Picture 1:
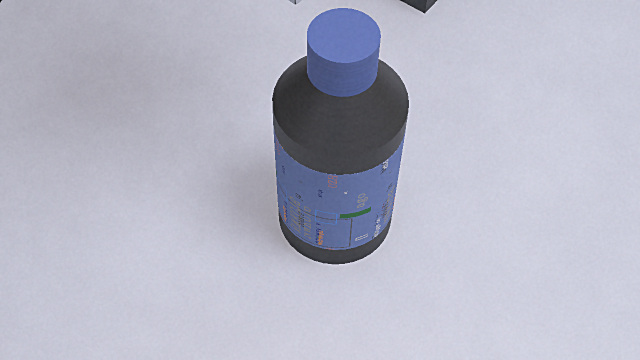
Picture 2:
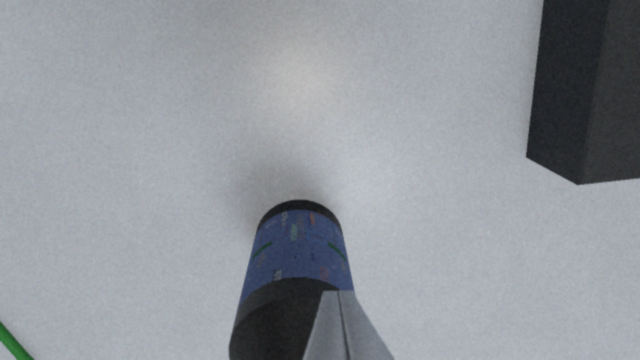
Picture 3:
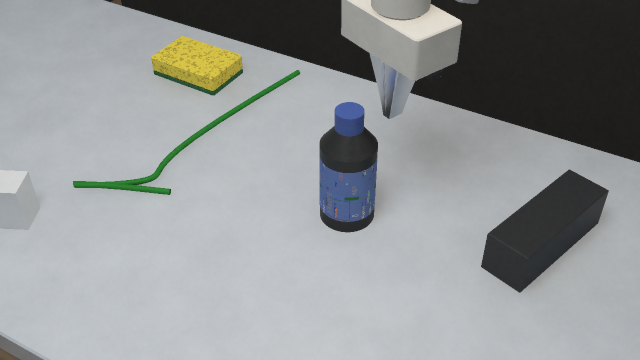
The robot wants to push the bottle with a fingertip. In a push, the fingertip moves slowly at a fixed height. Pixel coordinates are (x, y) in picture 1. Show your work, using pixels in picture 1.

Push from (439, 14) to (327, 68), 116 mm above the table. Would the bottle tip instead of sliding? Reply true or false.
Center of mass: (338, 152)
The push is 116 mm up, and the edge of the base is 28 mm past the center of mass.
Tipping takes table friction over about 0.2, and most tables have more.
Answer: true
